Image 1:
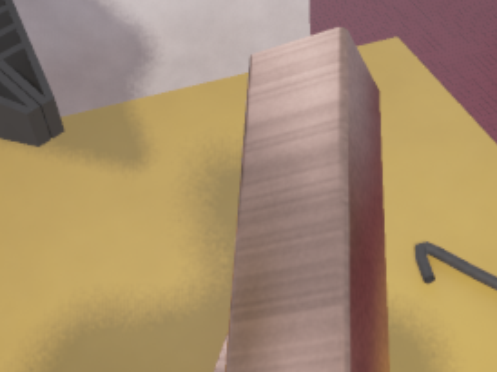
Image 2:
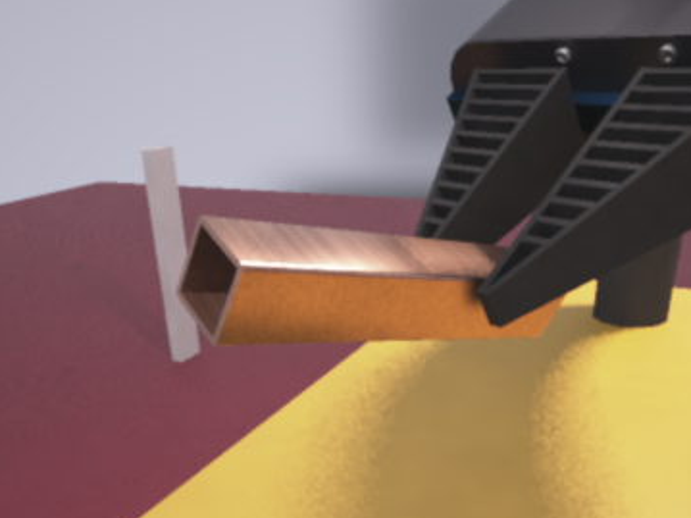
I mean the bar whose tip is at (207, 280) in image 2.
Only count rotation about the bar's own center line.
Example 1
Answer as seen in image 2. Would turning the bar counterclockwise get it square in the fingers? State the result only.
Yes
